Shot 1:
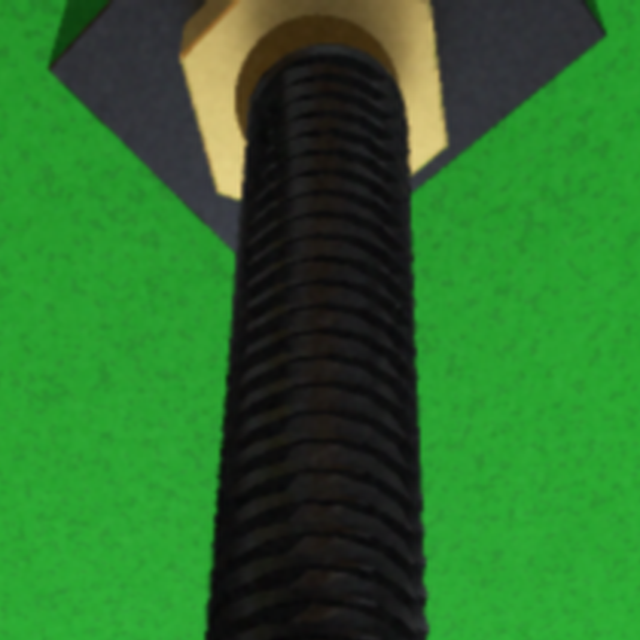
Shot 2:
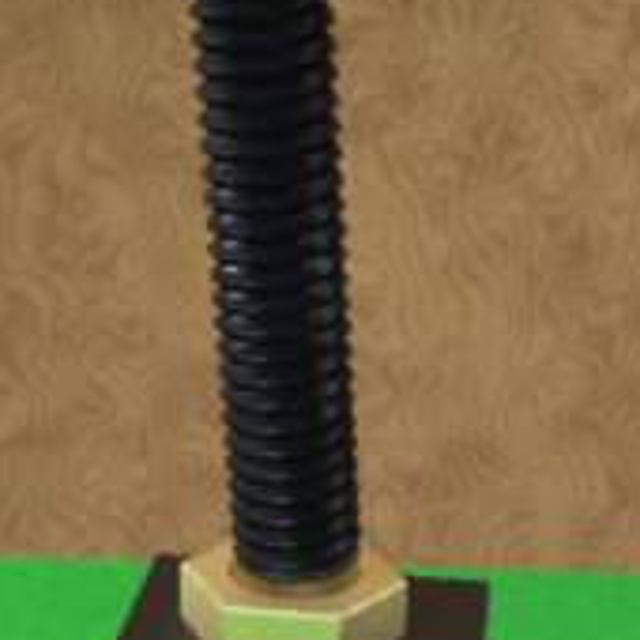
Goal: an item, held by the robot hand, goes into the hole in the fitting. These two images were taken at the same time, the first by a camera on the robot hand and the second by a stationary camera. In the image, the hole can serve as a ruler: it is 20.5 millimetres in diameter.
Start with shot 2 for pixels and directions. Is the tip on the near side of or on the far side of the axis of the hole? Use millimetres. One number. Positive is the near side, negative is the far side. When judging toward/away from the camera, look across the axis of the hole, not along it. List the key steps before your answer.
Shot 2: tip at (298, 557), hole at (294, 571)
Shot 1: tip at (328, 119), hole at (317, 103)
Let g be the gap along the axis, d the offset away from shot 2's camera, and s the offset to the right in shot 2
s ≈ 0.5 mm
In shot 2 it looks 2.2 mm out along the axis: 0.91 g + 0.41 d = 2.2
In shot 1 it looks 1.7 mm out along the axis: 0.41 g - 0.62 d - 0.67 s = 1.7
Solving: g = 3.0 mm, d = -1.3 mm
Answer: 1.3
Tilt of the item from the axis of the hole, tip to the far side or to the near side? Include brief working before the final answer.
If it were straight, the item would be seen about 66° from end-on
It's seen about 64° from end-on
Its tail end leans 66 - 64 = 2° to the near side, so its tip points to the far side
Answer: far side
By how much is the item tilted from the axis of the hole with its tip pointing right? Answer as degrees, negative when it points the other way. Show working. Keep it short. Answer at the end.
Tip at (298, 557)
50 mm back along its center line: (276, 234)
If it were straight, that would be at (310, 229)
The difference has a component of 33.0 px left
At about 7.18 px/mm, that's 33.0 / 7.18 = 4.6 mm
Its tail end leans asin(4.6 / 50) = 5° that way, so its tip points right
Answer: 5
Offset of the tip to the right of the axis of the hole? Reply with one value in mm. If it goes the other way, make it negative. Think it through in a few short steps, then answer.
Tip at (298, 557), hole at (294, 571)
Gap along the axis ≈ 2.9 mm
Pushed straight in, it lands at (297, 574)
Its miss has a component of 3.4 px right
Scale that way ≈ 6.58 px/mm
Offset = 3.4 / 6.58 = 0.5 mm
Answer: 0.5
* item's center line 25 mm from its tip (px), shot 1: (325, 248)
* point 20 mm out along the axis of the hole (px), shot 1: (318, 186)
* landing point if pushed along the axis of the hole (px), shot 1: (327, 107)
